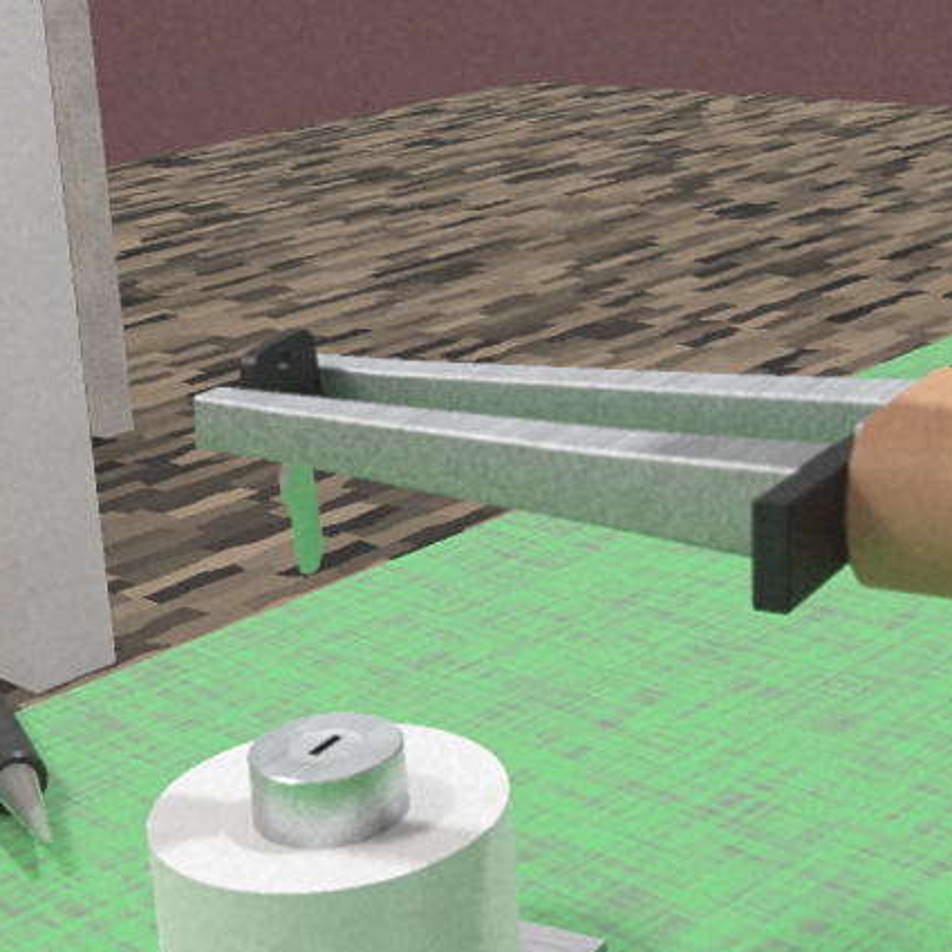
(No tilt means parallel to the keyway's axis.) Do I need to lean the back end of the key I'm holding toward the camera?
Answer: No.
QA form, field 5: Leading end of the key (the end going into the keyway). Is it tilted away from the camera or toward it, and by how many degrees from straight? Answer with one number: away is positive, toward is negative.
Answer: 2.0°
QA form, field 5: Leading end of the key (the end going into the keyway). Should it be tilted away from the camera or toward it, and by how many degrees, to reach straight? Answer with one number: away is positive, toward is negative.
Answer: -2.0°
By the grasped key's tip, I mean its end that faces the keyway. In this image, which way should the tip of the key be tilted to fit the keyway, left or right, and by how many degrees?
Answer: Left, 2.9 degrees
